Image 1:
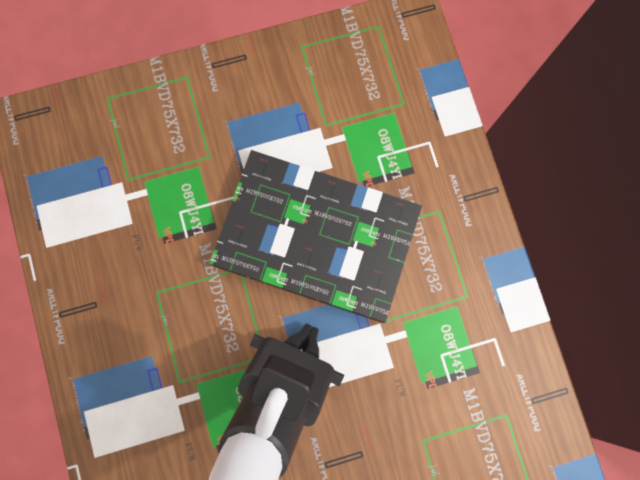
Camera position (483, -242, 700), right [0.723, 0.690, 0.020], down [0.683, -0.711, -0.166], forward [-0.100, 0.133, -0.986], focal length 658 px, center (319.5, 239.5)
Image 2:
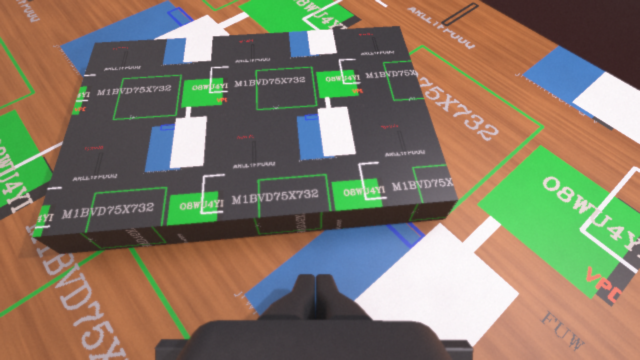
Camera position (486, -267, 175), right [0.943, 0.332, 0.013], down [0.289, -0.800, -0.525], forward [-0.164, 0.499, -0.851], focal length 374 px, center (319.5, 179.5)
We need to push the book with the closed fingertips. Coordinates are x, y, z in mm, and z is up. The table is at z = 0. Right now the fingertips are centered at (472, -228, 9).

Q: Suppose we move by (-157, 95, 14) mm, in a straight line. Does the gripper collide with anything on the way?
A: Yes.

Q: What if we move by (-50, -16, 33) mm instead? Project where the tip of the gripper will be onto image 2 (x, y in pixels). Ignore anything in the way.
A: (169, 271)

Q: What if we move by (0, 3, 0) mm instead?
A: (317, 291)
